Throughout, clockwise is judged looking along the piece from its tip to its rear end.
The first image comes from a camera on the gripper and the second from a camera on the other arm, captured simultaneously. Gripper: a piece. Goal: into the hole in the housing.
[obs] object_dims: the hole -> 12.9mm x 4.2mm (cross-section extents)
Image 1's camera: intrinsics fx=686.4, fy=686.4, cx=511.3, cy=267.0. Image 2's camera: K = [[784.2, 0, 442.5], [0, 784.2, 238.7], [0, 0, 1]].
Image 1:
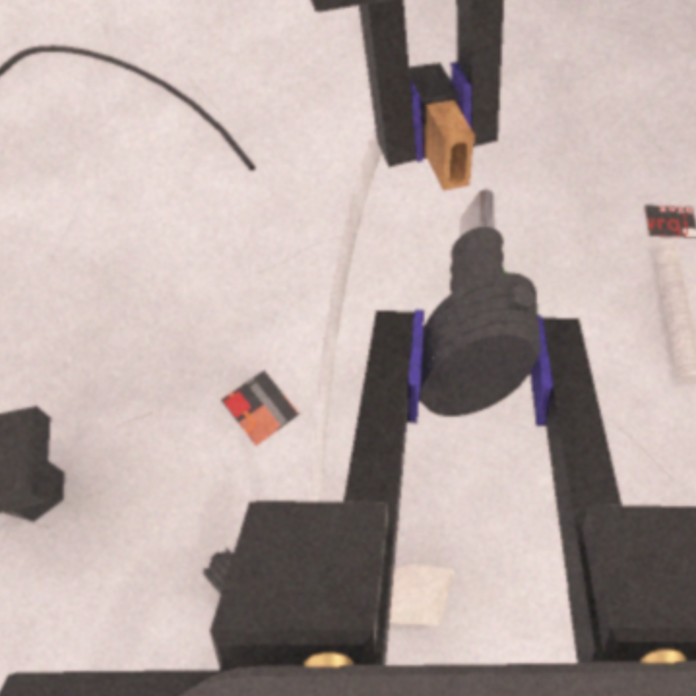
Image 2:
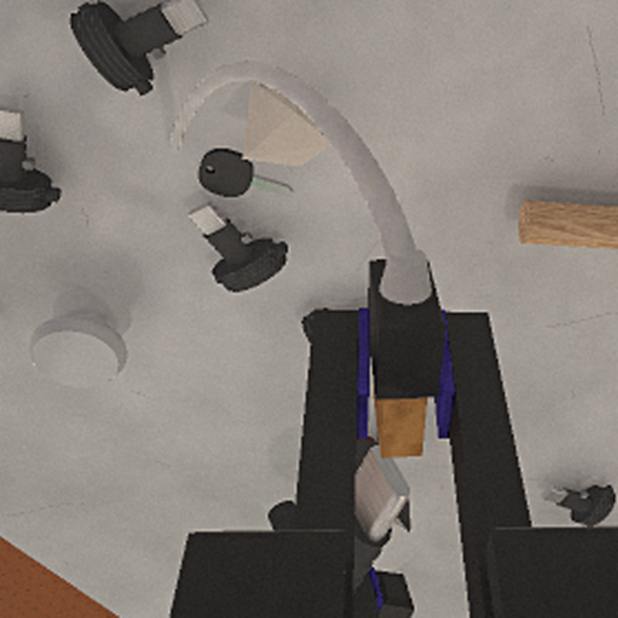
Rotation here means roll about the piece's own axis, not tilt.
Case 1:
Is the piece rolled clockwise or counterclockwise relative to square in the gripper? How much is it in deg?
23.2° counterclockwise
